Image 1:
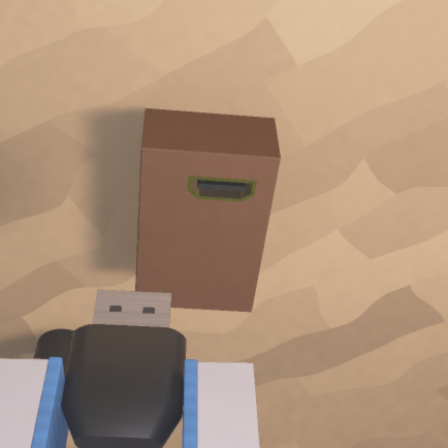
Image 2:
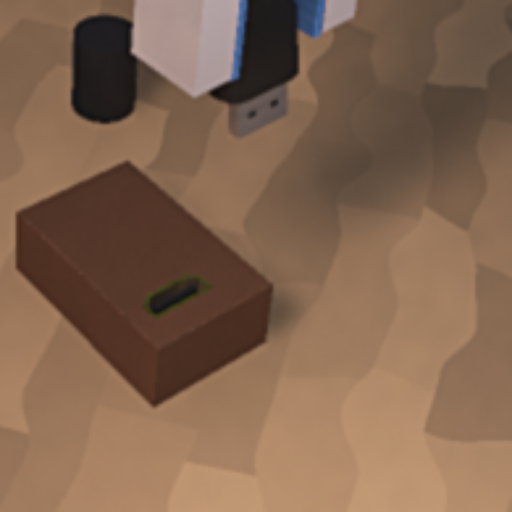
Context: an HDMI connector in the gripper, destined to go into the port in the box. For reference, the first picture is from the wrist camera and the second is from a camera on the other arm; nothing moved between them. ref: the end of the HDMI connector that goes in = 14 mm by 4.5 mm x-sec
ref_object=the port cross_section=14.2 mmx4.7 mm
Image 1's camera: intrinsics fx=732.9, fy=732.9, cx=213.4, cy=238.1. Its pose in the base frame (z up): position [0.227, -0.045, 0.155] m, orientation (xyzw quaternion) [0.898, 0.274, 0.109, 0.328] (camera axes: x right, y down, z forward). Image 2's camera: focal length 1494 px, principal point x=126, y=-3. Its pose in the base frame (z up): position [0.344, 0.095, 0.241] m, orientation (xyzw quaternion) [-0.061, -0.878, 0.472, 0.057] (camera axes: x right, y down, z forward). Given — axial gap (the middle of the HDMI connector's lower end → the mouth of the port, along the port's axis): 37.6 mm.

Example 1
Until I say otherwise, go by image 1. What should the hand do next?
Swing the HDMI connector's back end 11° closer to the camera, pivoting on its tip. Turn it 3° clockwise, as seen from its back end. Move the HDMI connector 17.6 mm right and 1.5 mm farther from the camera. Then guide it straight in.
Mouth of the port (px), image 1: x=221, y=189
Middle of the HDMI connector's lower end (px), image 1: x=134, y=297
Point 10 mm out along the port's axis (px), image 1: x=222, y=216
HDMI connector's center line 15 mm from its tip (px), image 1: x=127, y=366
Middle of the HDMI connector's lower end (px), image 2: x=255, y=124
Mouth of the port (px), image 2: x=175, y=294
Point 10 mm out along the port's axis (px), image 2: x=178, y=258
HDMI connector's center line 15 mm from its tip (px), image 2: x=253, y=57
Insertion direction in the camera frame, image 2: [-0.04, 0.84, 0.55]
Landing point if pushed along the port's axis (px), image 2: x=240, y=261
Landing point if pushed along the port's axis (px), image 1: x=145, y=182
